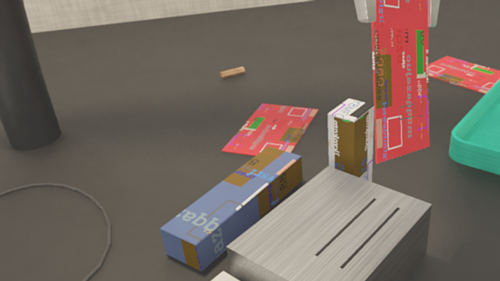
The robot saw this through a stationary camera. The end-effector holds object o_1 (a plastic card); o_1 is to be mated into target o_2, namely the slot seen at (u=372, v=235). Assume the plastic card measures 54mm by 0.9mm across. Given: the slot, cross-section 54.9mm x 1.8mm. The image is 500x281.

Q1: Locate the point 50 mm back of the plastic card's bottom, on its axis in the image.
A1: (402, 50)

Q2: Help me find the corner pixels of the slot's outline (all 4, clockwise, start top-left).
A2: (396, 207), (399, 208), (343, 268), (340, 266)

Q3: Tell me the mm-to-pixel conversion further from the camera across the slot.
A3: 1.3

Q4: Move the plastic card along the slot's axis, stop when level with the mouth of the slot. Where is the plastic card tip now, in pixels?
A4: (400, 207)

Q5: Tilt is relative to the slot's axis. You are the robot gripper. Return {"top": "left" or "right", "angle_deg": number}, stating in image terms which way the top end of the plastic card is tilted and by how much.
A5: {"top": "left", "angle_deg": 5}

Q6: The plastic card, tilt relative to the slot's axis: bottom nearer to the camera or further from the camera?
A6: nearer

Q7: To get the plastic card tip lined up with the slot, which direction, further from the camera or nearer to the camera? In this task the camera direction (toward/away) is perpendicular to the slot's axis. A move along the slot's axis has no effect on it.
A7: nearer

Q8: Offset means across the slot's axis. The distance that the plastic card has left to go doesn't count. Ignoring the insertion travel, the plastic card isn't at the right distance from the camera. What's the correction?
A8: Bring it closer to the camera.
